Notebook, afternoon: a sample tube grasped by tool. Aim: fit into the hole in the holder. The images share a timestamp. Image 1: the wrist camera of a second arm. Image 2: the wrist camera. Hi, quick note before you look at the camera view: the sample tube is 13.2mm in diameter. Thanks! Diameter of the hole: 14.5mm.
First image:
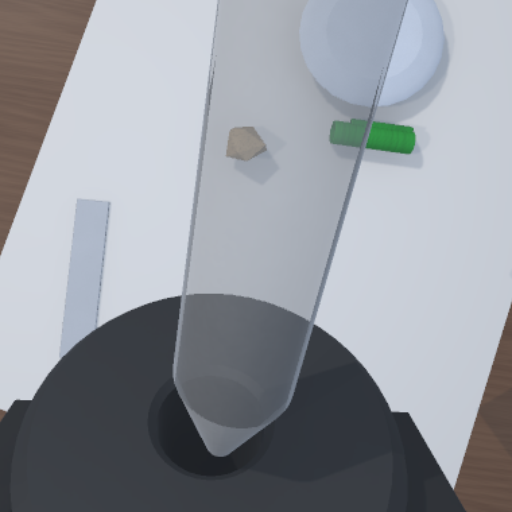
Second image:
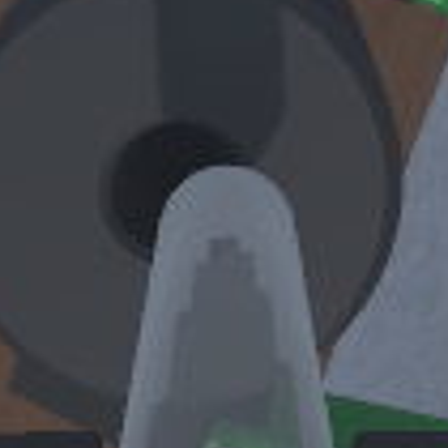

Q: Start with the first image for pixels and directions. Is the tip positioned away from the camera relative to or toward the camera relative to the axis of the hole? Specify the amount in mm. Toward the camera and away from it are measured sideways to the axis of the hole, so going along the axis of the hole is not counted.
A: Toward, 5 mm

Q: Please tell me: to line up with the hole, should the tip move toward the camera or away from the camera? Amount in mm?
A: Away, 5 mm

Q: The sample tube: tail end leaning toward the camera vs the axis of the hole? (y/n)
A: No

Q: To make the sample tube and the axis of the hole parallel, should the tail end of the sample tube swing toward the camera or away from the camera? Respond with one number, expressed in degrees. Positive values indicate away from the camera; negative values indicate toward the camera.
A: -2

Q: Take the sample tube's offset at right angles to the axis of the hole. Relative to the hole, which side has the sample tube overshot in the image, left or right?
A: Right

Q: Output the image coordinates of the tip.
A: [219, 443]

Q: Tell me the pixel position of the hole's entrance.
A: [211, 415]

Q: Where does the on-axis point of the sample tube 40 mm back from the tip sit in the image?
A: [283, 128]

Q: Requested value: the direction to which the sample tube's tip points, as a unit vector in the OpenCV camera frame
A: [-0.13, 0.89, 0.44]

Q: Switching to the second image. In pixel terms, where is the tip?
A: [227, 204]

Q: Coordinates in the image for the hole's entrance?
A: [177, 191]

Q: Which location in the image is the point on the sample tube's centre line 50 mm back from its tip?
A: [226, 373]

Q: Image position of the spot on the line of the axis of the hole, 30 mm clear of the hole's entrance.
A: [164, 309]

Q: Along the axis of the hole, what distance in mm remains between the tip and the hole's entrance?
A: 2 mm

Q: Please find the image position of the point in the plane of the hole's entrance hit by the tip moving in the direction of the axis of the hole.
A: [227, 197]

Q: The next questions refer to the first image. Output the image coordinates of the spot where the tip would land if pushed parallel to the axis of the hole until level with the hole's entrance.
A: [218, 454]
